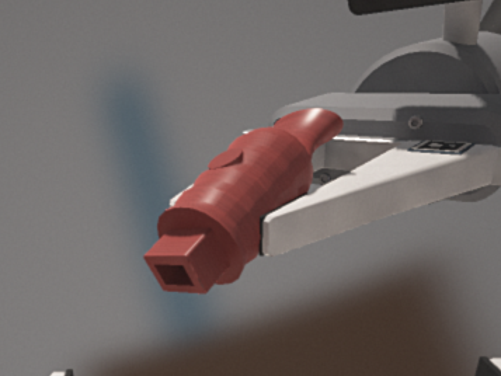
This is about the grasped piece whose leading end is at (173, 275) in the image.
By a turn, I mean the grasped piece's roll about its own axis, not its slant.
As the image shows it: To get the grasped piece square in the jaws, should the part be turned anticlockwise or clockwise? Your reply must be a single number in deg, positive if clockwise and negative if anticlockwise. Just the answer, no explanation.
13.9
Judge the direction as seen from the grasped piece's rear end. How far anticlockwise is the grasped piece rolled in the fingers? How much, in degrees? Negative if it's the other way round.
-13.9
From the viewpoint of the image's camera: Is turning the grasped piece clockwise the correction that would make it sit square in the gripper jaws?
Yes
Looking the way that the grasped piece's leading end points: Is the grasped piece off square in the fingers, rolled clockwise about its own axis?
Yes
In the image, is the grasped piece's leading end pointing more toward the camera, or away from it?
Toward
